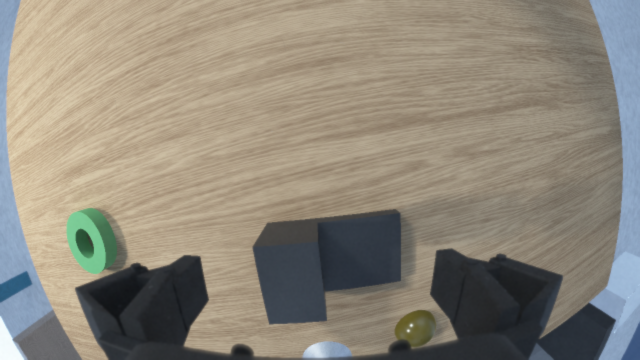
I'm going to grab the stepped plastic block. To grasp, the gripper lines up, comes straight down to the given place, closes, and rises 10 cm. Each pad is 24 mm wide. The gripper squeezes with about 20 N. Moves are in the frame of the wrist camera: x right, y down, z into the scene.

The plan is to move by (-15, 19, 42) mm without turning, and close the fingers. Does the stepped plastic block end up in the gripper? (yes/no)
no
